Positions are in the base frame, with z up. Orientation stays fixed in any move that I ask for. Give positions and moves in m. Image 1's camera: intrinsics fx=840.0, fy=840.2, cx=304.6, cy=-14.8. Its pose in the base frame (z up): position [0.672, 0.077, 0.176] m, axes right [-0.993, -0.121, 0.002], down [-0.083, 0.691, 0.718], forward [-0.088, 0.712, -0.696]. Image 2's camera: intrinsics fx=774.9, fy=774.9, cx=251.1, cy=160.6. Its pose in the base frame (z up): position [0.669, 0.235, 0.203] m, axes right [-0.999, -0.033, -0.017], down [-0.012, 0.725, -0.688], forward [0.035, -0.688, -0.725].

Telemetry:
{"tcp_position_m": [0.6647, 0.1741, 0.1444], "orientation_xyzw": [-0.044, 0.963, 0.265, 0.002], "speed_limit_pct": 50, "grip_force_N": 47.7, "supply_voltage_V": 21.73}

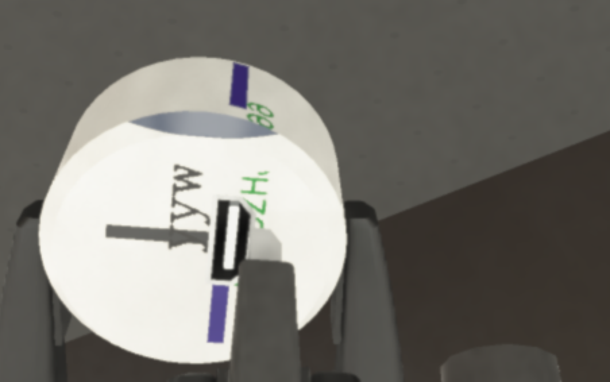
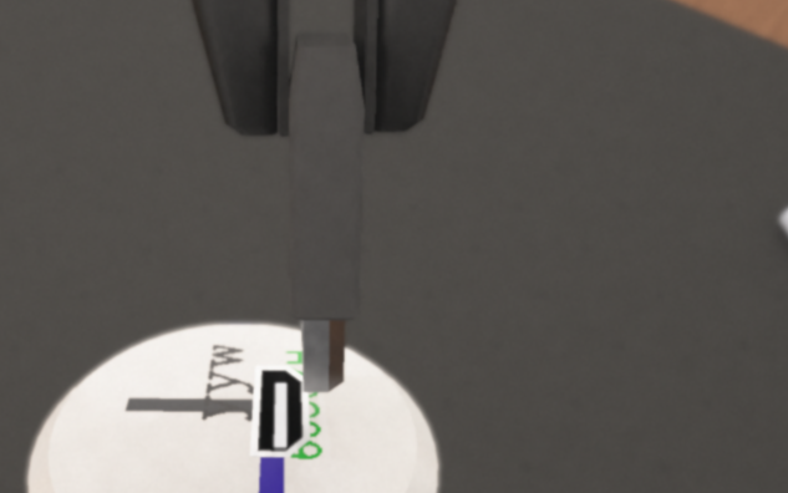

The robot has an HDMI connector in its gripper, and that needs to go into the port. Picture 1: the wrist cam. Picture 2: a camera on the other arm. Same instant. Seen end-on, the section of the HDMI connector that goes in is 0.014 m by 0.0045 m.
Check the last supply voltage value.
21.73 V

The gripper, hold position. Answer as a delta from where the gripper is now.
[0.0000, 0.0000, 0.0000]

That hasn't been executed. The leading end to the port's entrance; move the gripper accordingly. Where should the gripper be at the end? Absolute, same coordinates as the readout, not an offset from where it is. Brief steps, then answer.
Now at [0.6647, 0.1741, 0.1444]
Move by [0.0046, 0.0031, -0.0059]
x: 0.6647 + 0.0046 = 0.6693
y: 0.1741 + 0.0031 = 0.1772
z: 0.1444 - 0.0059 = 0.1385
Answer: [0.6693, 0.1772, 0.1385]
